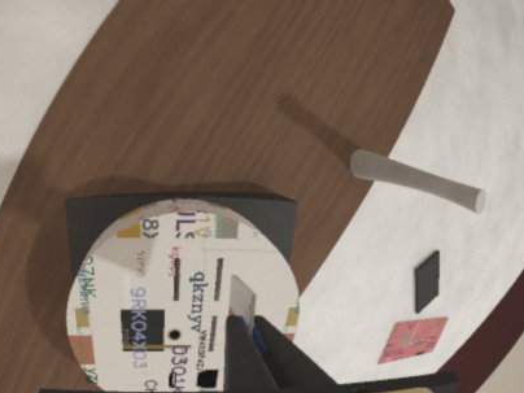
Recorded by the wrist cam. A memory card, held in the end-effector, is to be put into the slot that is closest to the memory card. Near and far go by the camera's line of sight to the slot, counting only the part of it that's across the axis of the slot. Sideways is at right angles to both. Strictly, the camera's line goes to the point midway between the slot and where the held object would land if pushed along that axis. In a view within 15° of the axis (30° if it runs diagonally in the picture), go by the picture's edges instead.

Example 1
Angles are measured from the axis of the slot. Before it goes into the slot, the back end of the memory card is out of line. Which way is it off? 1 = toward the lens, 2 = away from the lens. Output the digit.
1

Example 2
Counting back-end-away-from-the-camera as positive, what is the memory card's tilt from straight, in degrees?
-11 degrees

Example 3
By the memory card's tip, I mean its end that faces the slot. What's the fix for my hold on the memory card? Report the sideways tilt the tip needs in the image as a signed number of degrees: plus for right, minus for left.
4°

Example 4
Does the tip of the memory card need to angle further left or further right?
Further right

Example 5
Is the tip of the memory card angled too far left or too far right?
Too far left

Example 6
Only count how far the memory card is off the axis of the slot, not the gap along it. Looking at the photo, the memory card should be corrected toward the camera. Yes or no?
No

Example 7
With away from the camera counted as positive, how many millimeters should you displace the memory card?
4 mm

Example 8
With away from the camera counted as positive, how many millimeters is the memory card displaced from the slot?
-4 mm

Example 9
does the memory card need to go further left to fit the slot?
yes
